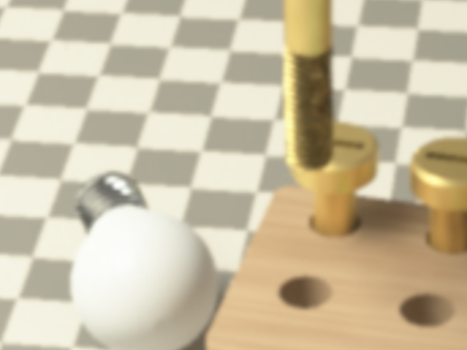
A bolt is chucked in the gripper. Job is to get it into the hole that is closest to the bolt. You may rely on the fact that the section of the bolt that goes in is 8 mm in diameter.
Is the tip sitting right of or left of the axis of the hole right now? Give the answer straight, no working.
Right

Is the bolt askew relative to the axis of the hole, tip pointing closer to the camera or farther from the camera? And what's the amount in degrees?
0 degrees
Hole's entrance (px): (305, 292)
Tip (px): (309, 159)
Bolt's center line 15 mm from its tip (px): (308, 82)
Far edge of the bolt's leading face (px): (309, 147)
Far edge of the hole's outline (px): (305, 275)
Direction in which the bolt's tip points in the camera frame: [0.03, 0.80, 0.60]
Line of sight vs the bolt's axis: 56 degrees

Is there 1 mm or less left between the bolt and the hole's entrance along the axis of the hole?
No
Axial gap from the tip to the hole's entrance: 27.7 mm
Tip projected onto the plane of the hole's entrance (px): (310, 294)
